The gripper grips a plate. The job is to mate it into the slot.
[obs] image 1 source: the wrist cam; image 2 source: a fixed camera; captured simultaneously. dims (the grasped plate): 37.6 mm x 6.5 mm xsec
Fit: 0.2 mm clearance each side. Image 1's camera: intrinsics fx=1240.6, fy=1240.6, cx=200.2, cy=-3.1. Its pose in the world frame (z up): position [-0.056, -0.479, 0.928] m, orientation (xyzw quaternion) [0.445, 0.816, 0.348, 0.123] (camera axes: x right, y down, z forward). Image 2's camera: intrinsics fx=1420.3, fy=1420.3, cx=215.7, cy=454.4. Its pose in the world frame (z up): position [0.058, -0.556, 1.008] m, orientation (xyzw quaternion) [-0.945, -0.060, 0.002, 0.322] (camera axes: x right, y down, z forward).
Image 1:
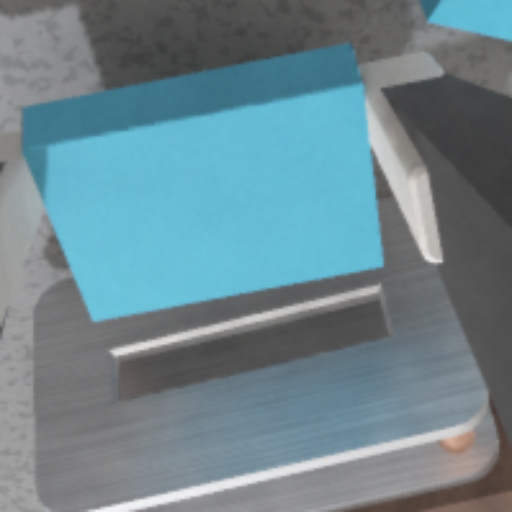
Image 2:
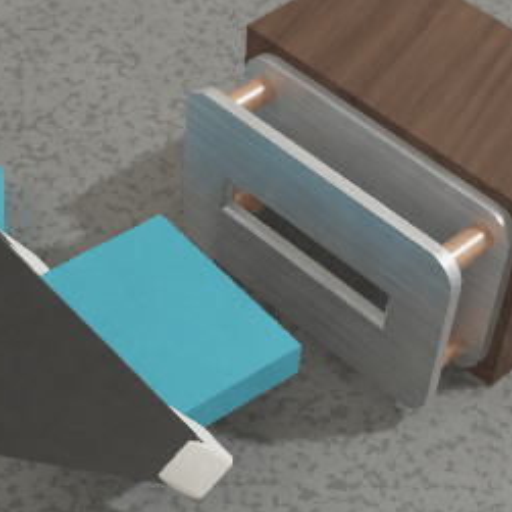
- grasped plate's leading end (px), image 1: (234, 273)
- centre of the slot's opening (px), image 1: (247, 343)
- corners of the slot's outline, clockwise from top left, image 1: (114, 353), (377, 289), (388, 333), (116, 398)
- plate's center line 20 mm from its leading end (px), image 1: (210, 179)
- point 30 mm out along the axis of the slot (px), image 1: (190, 219)
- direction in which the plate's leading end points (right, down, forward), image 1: [0.16, 0.71, 0.68]
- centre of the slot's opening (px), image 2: (301, 250)
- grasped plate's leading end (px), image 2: (228, 290)
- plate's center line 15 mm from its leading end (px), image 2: (156, 329)
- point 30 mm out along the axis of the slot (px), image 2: (172, 336)
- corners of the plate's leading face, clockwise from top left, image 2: (161, 213), (302, 345), (298, 371), (161, 241)
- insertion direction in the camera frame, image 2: [0.72, -0.53, 0.44]
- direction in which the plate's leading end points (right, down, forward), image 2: [0.79, -0.47, 0.40]
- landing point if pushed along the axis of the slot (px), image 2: (292, 247)
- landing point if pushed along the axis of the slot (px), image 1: (261, 333)
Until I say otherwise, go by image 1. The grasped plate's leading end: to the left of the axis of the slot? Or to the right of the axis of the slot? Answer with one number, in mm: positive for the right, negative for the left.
2.3
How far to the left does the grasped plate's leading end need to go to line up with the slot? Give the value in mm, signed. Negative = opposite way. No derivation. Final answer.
2.3
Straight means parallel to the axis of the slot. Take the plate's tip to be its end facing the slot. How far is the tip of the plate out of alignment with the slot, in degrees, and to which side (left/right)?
5 degrees, left
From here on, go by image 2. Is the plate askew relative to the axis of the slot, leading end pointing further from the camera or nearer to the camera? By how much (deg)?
3 deg nearer
